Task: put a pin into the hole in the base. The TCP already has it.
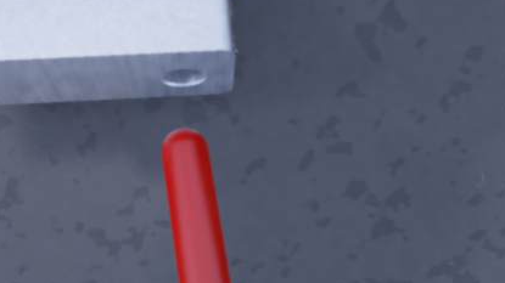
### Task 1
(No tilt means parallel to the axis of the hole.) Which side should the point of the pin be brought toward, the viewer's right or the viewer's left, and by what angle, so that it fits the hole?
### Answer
The viewer's right, 5.5°
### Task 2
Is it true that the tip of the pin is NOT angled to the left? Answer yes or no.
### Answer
no
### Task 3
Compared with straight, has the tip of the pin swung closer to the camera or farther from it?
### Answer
farther
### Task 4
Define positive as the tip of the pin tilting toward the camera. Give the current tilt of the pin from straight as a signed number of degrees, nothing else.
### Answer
-7.1
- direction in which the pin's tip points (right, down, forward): [-0.18, -0.89, 0.42]
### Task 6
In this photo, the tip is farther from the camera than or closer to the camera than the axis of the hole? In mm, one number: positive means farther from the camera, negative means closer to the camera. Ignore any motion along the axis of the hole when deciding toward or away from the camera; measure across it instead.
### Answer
-12.4
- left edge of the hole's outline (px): (161, 78)
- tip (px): (181, 130)
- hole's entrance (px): (183, 77)
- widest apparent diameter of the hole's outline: 43 px
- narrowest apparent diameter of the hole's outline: 15 px
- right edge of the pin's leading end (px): (192, 129)
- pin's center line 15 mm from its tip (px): (193, 206)
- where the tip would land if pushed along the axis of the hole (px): (178, 55)
